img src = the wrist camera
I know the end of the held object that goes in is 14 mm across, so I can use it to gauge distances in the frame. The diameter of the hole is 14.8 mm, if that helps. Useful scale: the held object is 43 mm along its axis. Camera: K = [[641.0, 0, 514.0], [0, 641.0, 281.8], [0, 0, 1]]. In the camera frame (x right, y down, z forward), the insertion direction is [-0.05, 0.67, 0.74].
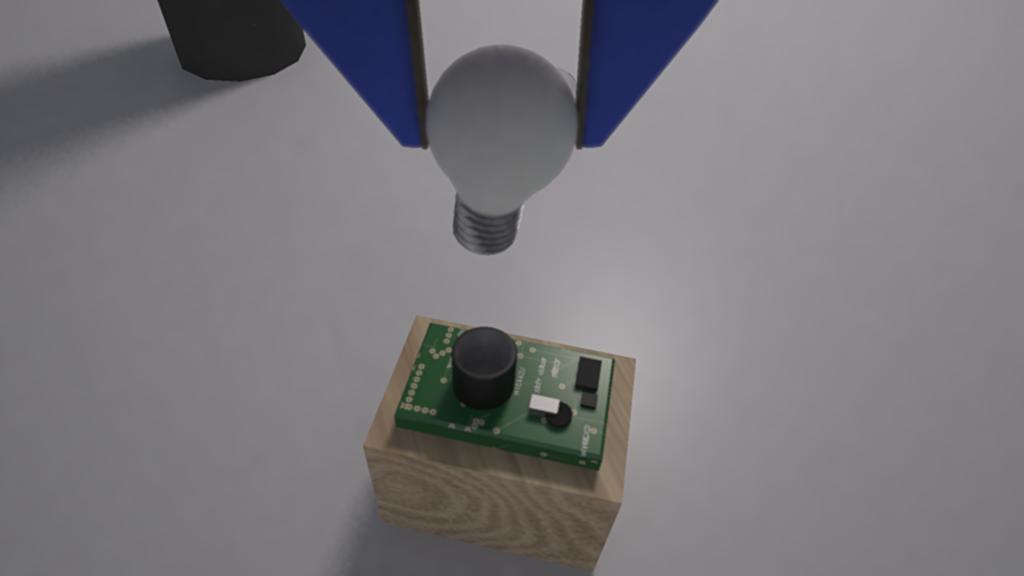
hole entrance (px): (484, 351)
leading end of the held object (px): (484, 230)
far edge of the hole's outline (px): (485, 329)
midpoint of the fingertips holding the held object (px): (502, 139)
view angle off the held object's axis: 38°
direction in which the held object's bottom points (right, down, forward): [-0.14, 0.54, 0.83]
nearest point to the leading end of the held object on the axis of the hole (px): (487, 232)
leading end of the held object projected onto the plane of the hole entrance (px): (481, 349)

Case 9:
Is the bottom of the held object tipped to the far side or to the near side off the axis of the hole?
far side

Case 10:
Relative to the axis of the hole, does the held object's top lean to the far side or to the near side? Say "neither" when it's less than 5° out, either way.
near side

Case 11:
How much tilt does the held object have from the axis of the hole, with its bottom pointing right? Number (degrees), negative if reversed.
-5

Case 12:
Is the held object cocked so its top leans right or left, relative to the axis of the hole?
right
